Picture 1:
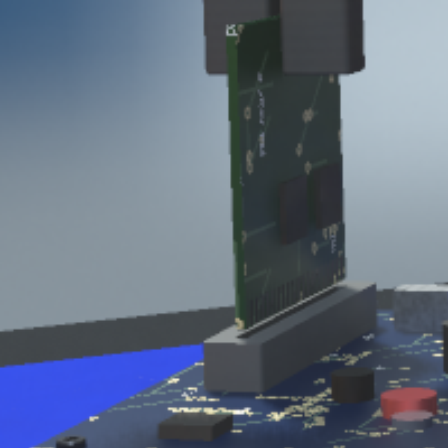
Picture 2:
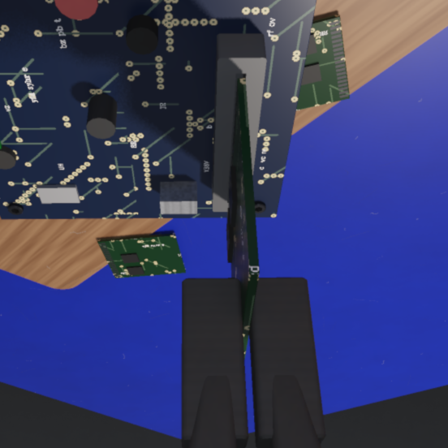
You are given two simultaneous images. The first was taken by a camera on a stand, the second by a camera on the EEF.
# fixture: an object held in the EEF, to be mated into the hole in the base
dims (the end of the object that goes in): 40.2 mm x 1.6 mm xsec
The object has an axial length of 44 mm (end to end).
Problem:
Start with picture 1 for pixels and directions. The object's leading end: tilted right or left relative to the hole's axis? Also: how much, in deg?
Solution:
0.0 degrees
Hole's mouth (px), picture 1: (294, 310)
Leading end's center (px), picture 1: (293, 303)
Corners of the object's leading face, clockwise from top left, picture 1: (236, 329), (336, 279), (345, 279), (246, 330)
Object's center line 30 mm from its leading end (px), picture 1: (287, 106)
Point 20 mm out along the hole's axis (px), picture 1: (290, 179)
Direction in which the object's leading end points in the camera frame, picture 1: [0.03, 1.00, 0.03]
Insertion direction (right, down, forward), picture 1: [0.03, 1.00, 0.03]
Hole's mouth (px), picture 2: (235, 146)
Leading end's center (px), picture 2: (235, 149)
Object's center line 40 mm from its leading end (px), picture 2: (244, 310)
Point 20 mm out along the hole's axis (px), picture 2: (239, 219)
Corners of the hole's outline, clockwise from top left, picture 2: (236, 73), (246, 73), (235, 203), (227, 203)
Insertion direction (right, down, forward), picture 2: [-0.01, -0.86, 0.51]
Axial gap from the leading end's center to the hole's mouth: 1.1 mm
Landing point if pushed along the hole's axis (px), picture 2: (235, 146)
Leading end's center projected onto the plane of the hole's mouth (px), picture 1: (294, 310)
